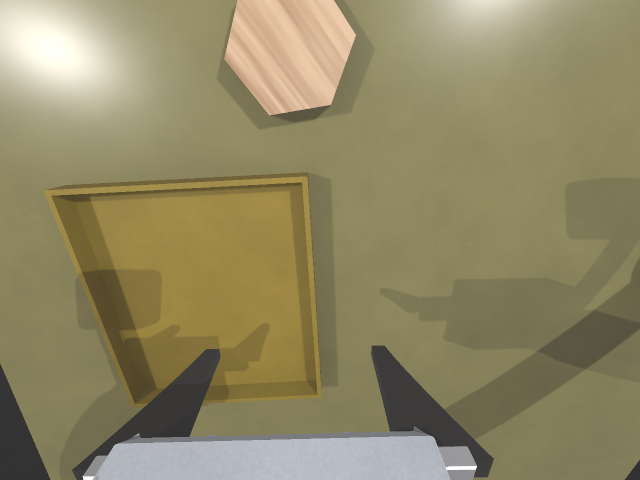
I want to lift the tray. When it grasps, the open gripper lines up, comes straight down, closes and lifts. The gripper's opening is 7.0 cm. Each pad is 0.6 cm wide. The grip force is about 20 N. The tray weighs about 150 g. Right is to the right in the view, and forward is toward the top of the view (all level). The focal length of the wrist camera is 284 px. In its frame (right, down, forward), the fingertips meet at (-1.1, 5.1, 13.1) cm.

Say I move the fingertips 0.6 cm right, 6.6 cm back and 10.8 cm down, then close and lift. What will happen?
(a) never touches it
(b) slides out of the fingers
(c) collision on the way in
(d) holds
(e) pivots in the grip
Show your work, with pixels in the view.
Open fingertips: (273, 322) and (351, 320)
Their height above the table: 0.9 cm
Way in: clear.
The fingers overlap it by 1.1 cm from their tips.
Width at the pads: 0.3 cm
Once gripped, the pads press on it head-on.
Weight: about 150 g
Center of mass: (211, 300), 9.4 cm horizontally from the middle of where it's gripped
The pads can hold that.
Answer: d
